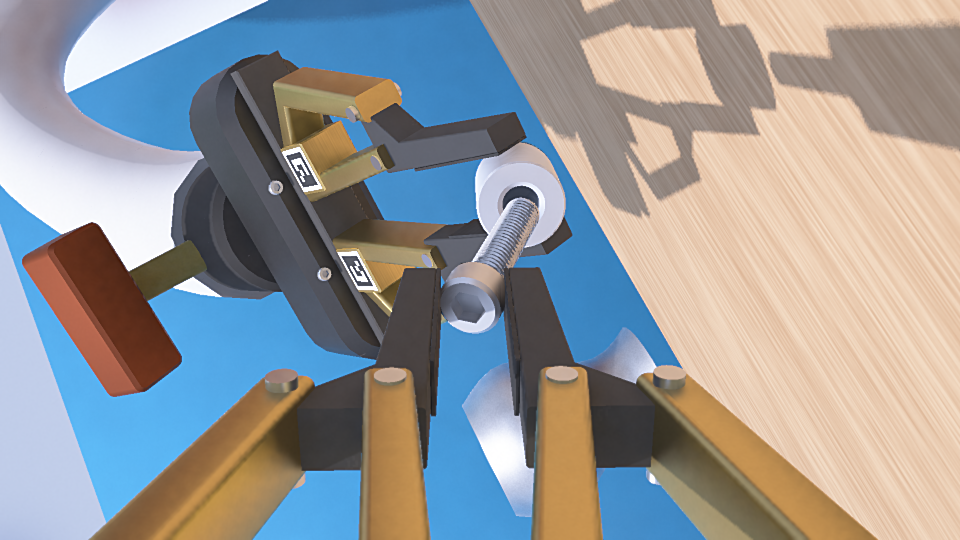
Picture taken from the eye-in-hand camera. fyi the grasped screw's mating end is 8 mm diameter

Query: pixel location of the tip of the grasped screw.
(523,212)
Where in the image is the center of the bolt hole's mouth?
(521,205)
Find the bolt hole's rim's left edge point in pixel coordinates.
(502,205)
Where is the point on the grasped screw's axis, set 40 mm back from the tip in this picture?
(468,307)
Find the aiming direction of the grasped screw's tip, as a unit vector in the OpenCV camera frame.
[0.30, -0.49, 0.82]
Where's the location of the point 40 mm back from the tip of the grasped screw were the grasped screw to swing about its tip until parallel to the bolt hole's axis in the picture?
(536,266)
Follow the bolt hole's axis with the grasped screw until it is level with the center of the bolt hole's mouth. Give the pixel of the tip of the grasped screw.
(521,205)
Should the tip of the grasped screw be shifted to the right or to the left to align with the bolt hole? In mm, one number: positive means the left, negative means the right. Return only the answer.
0.0
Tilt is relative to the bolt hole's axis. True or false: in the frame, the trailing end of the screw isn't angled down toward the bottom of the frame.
False
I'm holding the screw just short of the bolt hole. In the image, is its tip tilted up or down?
Up
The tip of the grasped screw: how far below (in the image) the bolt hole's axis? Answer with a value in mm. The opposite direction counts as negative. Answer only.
0.1
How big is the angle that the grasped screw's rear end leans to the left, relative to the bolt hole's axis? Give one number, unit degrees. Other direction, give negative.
18
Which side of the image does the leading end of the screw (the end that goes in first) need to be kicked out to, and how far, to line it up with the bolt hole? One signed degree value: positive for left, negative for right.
18°
